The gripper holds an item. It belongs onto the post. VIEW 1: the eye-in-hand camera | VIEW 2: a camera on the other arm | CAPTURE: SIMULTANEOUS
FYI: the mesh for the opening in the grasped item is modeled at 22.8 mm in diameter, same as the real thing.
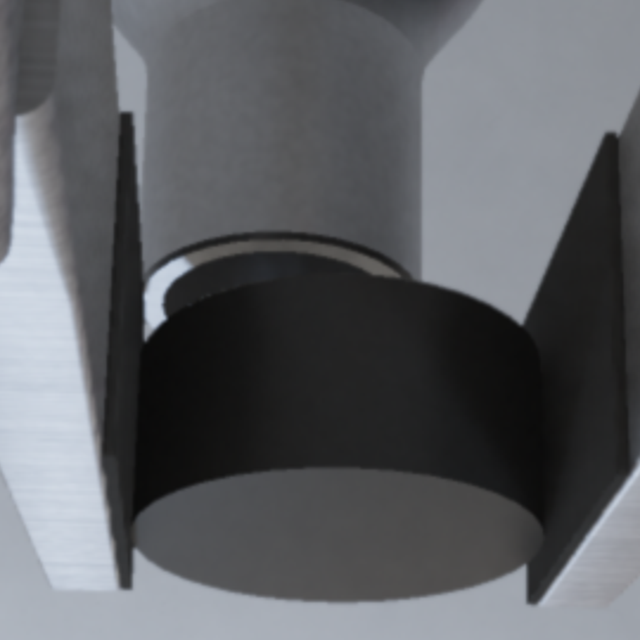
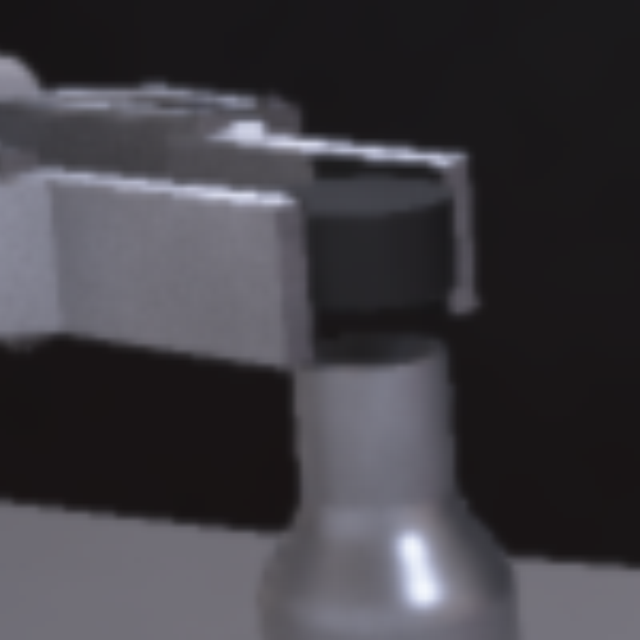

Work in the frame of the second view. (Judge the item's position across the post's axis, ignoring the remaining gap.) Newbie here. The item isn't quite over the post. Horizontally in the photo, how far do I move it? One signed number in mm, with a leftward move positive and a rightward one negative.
-1.1 mm
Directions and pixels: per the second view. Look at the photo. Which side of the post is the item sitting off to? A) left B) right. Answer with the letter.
A
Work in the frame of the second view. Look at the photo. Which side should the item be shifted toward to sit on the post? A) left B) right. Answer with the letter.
B
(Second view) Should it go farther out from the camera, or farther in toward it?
Farther in toward the camera, 6.5 mm.
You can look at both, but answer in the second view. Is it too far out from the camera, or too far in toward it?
Too far out from the camera, 6.5 mm.
